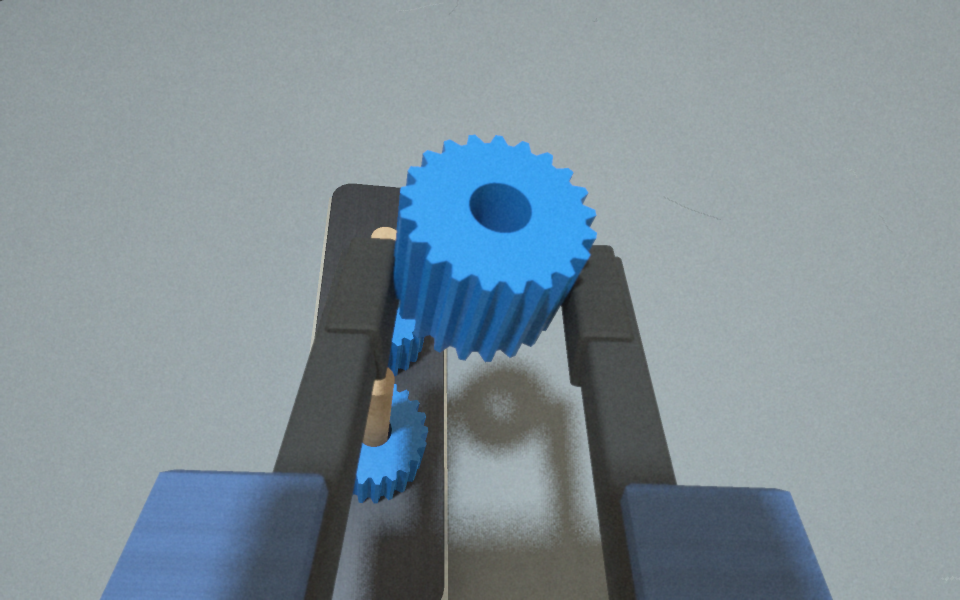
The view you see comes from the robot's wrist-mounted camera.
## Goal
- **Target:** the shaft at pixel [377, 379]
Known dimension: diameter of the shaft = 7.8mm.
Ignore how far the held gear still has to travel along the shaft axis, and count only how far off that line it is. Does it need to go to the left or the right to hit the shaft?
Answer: left
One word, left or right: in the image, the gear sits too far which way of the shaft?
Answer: right
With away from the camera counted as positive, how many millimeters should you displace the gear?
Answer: -5 mm
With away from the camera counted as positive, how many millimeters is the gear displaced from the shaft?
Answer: 5 mm
